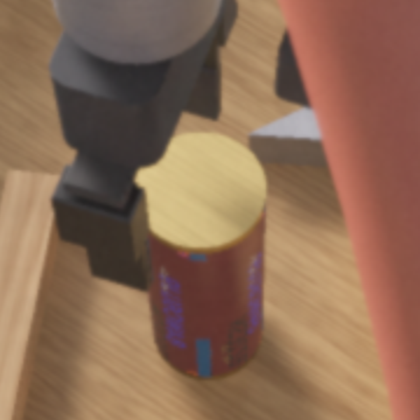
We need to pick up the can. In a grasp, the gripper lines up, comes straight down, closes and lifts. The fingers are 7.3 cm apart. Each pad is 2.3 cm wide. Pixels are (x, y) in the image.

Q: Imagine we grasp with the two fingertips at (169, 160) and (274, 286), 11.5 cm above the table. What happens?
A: It's held firmly, and lifts cleanly.
